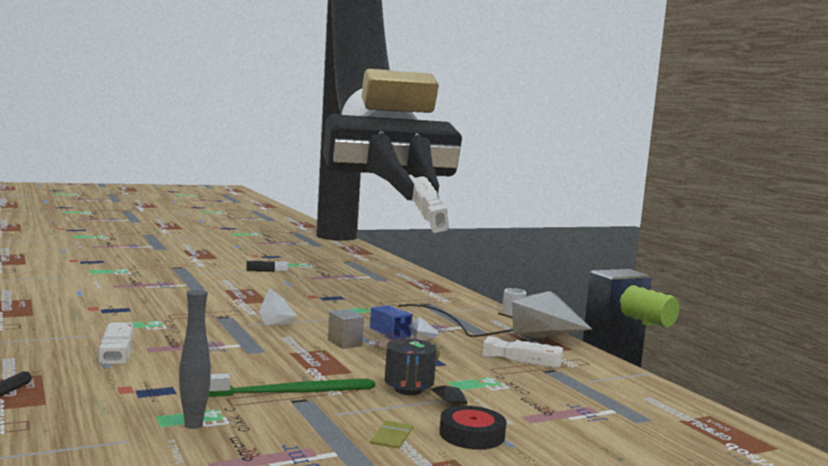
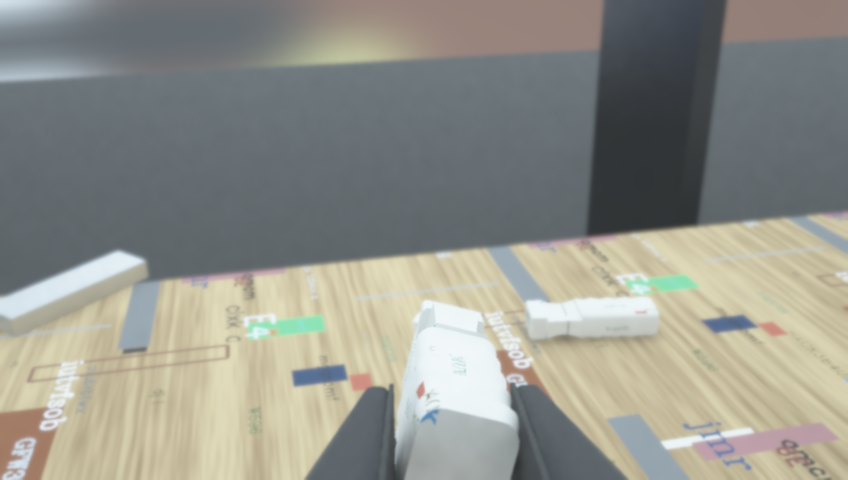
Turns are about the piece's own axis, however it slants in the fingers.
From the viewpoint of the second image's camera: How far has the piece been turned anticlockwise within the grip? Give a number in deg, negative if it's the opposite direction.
-15
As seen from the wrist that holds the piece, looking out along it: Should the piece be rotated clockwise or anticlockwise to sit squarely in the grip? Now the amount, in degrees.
anticlockwise, 15°
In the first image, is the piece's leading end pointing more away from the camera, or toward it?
toward
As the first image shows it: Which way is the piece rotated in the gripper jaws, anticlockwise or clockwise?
anticlockwise
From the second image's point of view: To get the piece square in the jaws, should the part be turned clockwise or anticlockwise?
anticlockwise
